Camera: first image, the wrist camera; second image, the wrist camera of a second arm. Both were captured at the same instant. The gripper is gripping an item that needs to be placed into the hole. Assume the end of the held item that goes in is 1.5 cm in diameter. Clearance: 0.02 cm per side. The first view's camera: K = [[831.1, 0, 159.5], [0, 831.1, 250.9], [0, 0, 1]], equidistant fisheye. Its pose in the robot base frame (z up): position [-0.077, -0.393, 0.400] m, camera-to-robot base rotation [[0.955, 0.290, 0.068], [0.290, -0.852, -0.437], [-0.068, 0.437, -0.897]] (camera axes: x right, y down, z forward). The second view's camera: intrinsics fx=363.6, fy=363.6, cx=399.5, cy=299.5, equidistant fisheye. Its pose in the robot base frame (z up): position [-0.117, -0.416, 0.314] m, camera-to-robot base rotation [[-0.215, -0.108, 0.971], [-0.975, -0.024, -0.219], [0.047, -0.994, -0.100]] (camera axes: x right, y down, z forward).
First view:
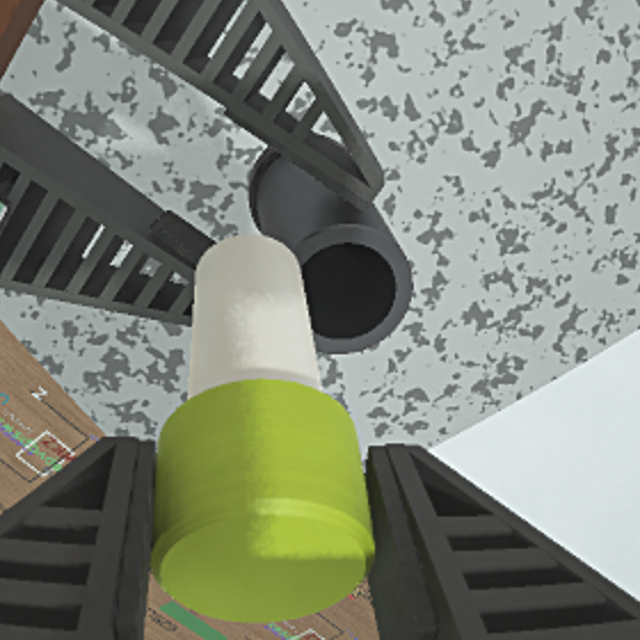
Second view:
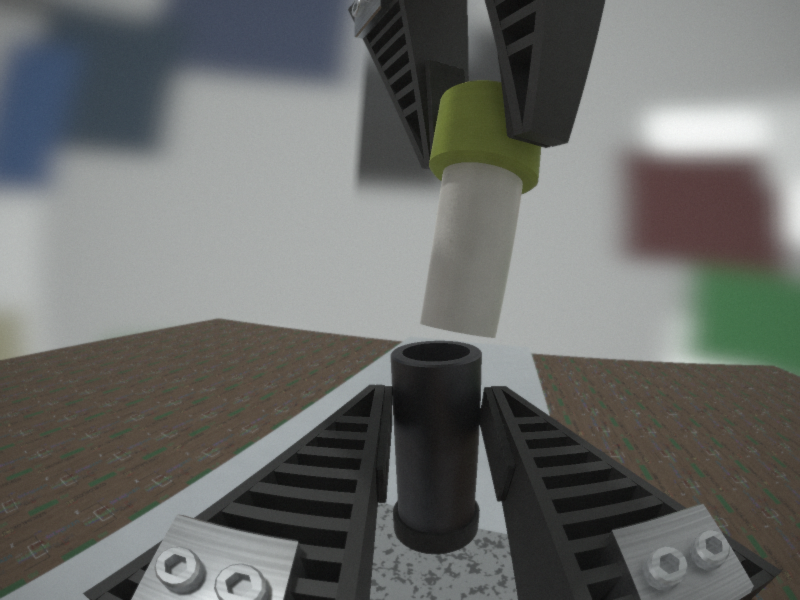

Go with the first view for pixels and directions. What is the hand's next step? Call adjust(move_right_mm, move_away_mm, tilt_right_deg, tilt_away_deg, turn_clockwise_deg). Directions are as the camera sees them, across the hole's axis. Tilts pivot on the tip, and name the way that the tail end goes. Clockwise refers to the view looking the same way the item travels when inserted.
adjust(12.4, 9.3, 4, -14, 0)
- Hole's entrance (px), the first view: (344, 292)
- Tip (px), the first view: (248, 277)
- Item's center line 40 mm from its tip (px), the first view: (261, 530)
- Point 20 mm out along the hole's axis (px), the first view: (368, 358)
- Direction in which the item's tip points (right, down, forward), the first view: [0.05, -0.58, 0.81]
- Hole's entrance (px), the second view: (436, 351)
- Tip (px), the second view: (457, 330)
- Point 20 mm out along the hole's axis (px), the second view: (434, 261)
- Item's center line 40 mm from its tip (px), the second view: (489, 127)
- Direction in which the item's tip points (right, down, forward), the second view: [-0.18, 0.98, 0.00]
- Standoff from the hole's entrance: 8 mm
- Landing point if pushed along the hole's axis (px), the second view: (457, 372)
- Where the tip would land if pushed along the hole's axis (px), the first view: (245, 255)
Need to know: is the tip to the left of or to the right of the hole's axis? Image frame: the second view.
Right
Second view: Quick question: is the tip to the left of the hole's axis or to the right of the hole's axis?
Right
